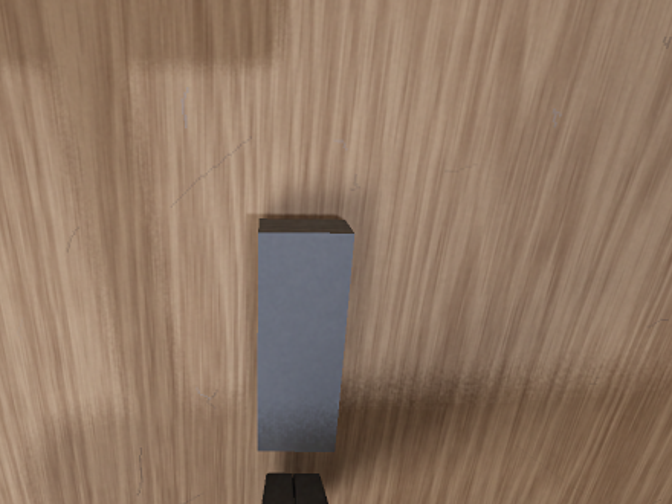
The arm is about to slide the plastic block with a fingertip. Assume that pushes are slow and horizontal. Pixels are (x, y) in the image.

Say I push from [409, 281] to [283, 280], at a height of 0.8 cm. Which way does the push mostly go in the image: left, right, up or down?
left

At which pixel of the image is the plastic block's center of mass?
[298, 341]

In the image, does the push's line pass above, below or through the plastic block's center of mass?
Above it

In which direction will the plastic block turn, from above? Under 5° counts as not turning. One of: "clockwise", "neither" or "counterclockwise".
counterclockwise
